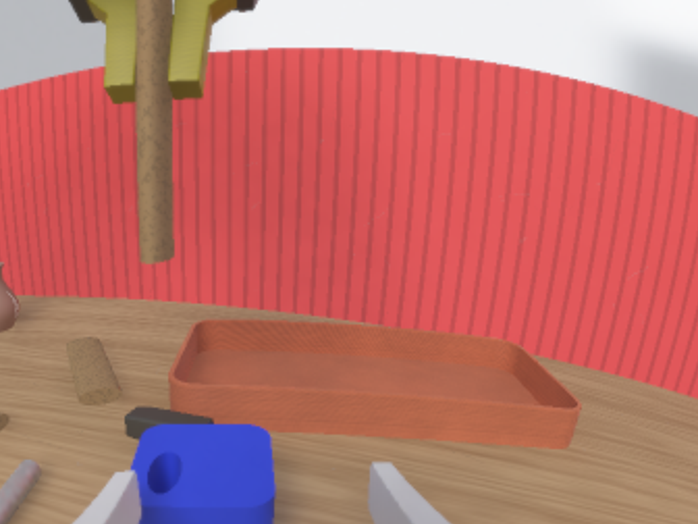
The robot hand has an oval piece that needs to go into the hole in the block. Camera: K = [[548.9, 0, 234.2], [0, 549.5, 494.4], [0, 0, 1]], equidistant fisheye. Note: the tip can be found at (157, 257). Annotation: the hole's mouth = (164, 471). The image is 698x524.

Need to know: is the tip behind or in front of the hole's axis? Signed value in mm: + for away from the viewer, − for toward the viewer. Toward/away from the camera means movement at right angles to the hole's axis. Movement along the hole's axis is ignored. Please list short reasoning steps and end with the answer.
Tip at (157, 257), hole at (164, 471)
Gap along the axis ≈ 67.1 mm
Pushed straight in, it lands at (167, 443)
Its miss has a component of 27.3 px away from the viewer
Scale that way ≈ 1.46 px/mm
Offset = 27.3 / 1.46 = 18.7 mm
Final answer: +18.7
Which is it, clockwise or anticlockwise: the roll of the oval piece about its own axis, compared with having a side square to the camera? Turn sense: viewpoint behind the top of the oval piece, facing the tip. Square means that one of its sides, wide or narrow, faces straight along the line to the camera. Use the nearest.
Clockwise
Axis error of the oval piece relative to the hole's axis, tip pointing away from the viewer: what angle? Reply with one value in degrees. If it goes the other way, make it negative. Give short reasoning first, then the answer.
If it were straight, the oval piece would be seen about 80° from end-on
It's seen about 82° from end-on
Its top leans 82 - 80 = 2° away from the viewer, so its tip points toward the viewer
Final answer: -2
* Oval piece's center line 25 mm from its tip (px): (155, 179)
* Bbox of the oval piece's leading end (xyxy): [140, 253, 174, 263]
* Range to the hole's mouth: 18.3 cm
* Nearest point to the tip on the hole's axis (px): (152, 269)
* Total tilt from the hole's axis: 2°
